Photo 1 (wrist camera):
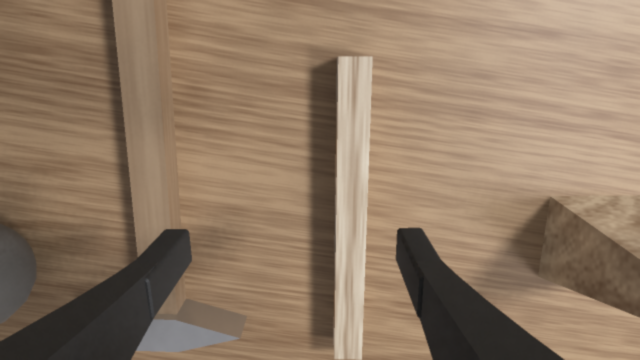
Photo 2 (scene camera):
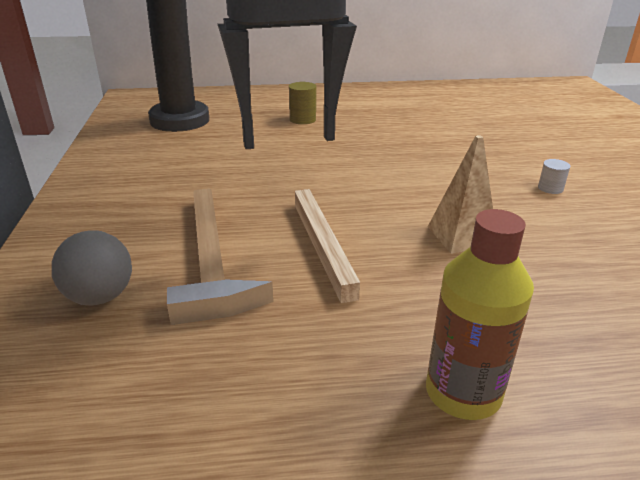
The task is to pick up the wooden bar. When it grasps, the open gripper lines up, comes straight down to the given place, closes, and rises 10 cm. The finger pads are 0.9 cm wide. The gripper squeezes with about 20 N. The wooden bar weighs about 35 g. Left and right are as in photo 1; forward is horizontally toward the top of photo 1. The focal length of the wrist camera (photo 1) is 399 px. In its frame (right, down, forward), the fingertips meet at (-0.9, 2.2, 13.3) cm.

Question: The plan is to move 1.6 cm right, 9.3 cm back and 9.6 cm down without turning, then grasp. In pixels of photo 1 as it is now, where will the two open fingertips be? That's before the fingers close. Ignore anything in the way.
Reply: (277, 315) and (386, 315)

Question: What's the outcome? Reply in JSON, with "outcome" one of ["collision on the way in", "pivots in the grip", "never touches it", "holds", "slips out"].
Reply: {"outcome": "holds"}

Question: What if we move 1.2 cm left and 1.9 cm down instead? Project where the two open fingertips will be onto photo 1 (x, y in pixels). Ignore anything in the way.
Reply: (176, 223) and (356, 222)

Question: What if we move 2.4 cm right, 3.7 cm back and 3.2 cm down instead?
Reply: (276, 292) and (433, 292)

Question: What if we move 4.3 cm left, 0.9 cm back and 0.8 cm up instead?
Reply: (53, 283) and (265, 282)

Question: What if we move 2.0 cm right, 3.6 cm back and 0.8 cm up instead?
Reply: (252, 353) and (453, 352)

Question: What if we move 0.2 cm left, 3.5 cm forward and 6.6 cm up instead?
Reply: (19, 220) and (475, 218)

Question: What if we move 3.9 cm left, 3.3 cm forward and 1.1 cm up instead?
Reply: (33, 154) and (272, 152)

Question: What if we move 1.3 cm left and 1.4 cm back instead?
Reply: (157, 281) and (356, 280)

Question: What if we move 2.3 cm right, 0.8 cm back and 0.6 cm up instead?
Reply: (257, 277) and (467, 276)
